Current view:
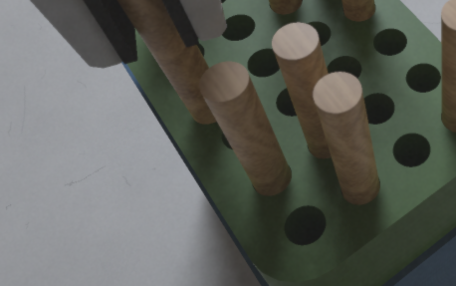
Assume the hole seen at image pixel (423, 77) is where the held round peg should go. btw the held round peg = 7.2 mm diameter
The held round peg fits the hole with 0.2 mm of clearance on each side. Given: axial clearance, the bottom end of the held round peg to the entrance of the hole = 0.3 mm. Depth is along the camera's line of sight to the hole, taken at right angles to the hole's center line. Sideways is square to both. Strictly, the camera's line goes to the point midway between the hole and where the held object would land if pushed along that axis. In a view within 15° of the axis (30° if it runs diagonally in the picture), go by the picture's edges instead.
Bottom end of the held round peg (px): (210, 108)
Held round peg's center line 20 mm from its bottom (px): (174, 49)
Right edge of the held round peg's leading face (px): (228, 103)
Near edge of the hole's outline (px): (429, 91)
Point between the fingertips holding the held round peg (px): (160, 37)
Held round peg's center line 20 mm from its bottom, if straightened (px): (178, 52)
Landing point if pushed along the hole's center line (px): (210, 109)
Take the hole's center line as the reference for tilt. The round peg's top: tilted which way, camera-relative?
Away from the camera.
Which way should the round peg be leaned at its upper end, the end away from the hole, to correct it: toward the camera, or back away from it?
Toward the camera
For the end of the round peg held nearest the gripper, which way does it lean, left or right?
left
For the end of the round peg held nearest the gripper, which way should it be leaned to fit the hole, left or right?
right
